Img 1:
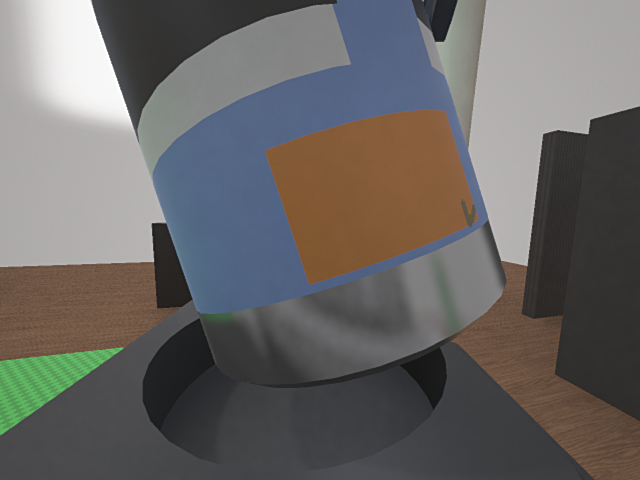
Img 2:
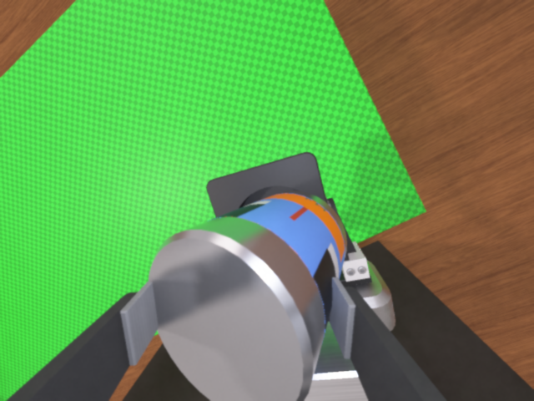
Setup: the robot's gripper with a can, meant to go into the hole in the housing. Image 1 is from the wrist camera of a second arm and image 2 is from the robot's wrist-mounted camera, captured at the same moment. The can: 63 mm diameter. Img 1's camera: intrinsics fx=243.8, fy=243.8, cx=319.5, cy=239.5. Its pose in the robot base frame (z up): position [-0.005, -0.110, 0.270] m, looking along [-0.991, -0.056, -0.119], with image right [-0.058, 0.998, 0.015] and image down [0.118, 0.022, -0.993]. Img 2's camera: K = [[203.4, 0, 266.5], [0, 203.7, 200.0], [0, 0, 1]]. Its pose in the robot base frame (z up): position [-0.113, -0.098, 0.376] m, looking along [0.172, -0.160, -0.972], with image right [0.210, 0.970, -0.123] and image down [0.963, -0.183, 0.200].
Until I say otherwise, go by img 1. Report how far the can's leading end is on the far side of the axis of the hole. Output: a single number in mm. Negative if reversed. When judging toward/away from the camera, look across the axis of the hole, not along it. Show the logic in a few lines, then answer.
Img 1: leading end at (351, 302), hole at (301, 335)
Img 2: leading end at (296, 237), hole at (278, 232)
Let g be the gap along the axis, d the offset away from img 1's camera, and s the offset to the right in img 1
s ≈ 12.6 mm
In img 1 it looks 6.8 mm out along the axis: 0.88 g + 0.47 d - 0.05 s = 6.8
In img 2 it looks 0.0 mm out along the axis: 0.36 g - 0.83 d - 0.42 s = 0.0
Solving: g = 9.6 mm, d = -2.2 mm
Answer: -2.2

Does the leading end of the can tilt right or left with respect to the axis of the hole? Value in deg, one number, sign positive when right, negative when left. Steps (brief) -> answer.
Leading end at (351, 302)
50 mm back along its center line: (287, 105)
If it were straight, that would be at (353, 84)
The difference has a component of 66.6 px left
At about 4.35 px/mm, that's 66.6 / 4.35 = 15.3 mm
Its tail end leans asin(15.3 / 50) = 18° that way, so its leading end points right
Answer: 18

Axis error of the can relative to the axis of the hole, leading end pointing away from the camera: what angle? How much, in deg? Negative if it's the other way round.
-5

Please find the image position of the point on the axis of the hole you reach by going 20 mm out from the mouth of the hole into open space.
(300, 259)

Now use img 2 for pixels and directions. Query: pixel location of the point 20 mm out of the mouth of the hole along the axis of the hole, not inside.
(275, 243)

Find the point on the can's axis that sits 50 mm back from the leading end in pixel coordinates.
(260, 276)

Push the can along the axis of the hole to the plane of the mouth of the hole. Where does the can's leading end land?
(296, 232)

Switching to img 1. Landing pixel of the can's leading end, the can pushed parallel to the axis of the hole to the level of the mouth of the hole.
(350, 339)

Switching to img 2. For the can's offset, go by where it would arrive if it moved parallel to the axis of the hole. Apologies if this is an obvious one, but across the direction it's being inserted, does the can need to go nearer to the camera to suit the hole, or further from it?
further

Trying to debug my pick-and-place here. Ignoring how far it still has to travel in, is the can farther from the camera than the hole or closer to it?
Closer

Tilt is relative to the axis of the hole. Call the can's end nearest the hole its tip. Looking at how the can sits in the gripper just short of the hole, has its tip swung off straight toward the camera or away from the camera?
Its tip has swung 2° toward the camera.

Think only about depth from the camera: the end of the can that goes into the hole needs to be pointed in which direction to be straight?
Away from the camera

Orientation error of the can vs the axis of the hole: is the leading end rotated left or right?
right

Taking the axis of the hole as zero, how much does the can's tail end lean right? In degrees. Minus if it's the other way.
-18
